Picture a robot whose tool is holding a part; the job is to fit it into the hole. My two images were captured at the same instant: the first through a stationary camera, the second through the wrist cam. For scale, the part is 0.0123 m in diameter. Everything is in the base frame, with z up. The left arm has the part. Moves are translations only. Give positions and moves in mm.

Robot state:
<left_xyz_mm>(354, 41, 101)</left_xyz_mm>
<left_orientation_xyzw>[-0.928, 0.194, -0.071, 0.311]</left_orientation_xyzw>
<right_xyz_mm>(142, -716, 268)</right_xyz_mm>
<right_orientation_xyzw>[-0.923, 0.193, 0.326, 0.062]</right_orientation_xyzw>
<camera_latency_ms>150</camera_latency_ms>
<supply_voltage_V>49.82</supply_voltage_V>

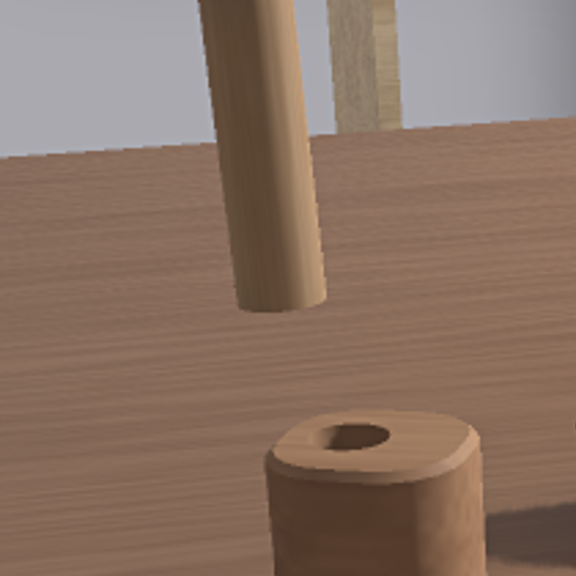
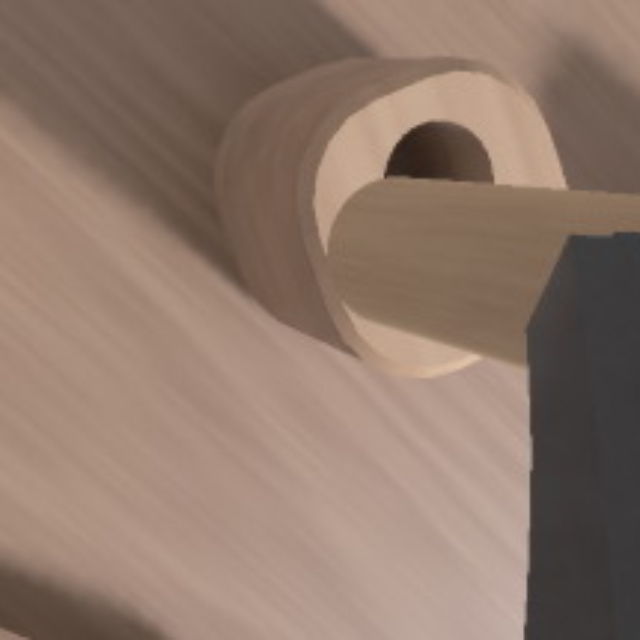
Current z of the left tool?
101 mm
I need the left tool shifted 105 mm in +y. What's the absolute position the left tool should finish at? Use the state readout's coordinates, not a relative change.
(354, 146, 101)
